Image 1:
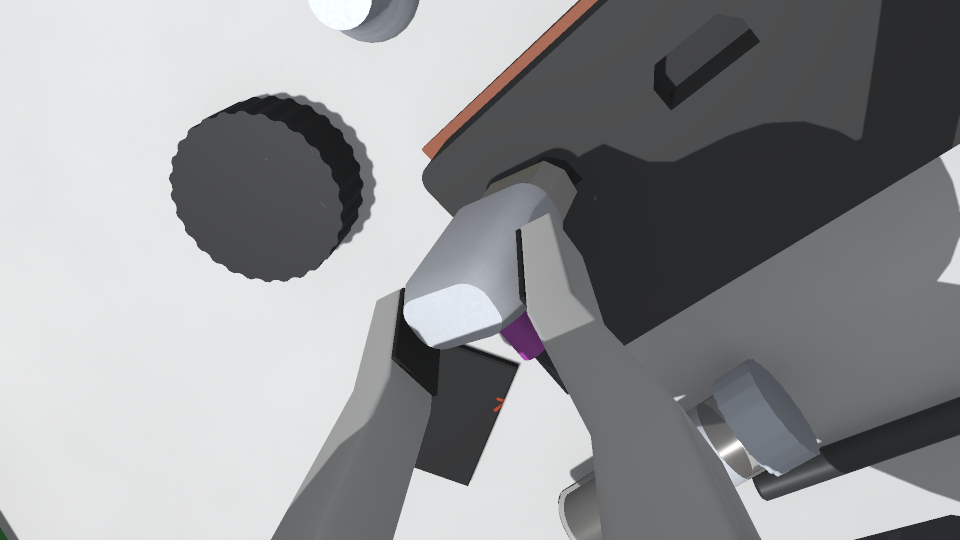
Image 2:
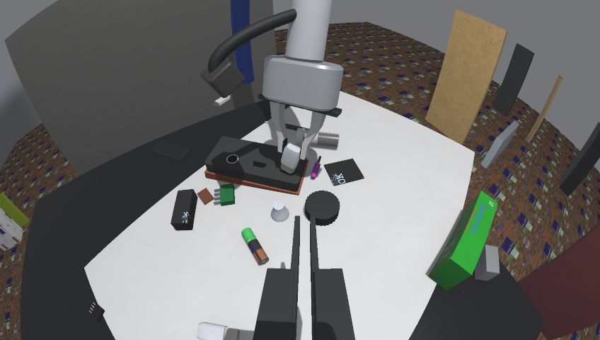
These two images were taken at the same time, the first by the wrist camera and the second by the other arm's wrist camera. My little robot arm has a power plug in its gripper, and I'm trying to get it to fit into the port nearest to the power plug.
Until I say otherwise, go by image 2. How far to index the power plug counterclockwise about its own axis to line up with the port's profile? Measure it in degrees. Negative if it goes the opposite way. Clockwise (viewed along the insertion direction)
12
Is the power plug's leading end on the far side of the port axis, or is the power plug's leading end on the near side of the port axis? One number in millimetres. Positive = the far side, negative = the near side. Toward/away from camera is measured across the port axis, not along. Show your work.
Image 2: tip at [287, 169], port at [288, 170]
Image 1: tip at [527, 189], port at [534, 190]
Let g be the gap along the axis, d the offset away from image 2's camera, and s the offset to the right in image 2
s ≈ -1.7 mm
In image 2 it looks 2.1 mm out along the axis: 0.66 g + 0.75 d = 2.1
In image 1 it looks -1.4 mm across the axis (right is positive): 0.96 d - 0.29 s = -1.4
Solving: g = 5.4 mm, d = -2.0 mm
So: -2.0
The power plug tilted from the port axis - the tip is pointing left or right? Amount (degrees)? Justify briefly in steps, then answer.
Tip at [287, 169]
30 mm back along its center line: [291, 155]
If it were straight, that would be at [287, 154]
The difference has a component of 4.1 px right
At about 0.75 px/mm, that's 4.1 / 0.75 = 5.5 mm
Its rear end leans asin(5.5 / 30) = 11° that way, so its tip points left
So: 11° left
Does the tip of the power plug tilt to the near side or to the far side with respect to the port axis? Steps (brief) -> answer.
Tip at [287, 169]
30 mm back along its center line: [291, 155]
If it were straight, that would be at [287, 154]
The difference has a component of 0.9 px to the near side
At about 0.53 px/mm, that's 0.9 / 0.53 = 1.7 mm
Its rear end leans asin(1.7 / 30) = 3° that way, so its tip points to the far side
So: far side
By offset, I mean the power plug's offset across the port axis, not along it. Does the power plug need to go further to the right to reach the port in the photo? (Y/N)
Y
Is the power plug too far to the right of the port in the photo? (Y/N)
N
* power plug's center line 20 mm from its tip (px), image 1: [499, 237]
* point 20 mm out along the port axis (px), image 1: [521, 228]
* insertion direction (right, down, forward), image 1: [0.20, -0.49, 0.85]
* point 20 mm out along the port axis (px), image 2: [288, 161]
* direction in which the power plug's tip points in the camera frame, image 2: [-0.24, 0.61, 0.76]
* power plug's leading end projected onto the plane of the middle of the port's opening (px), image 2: [286, 171]
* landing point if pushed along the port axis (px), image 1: [531, 180]
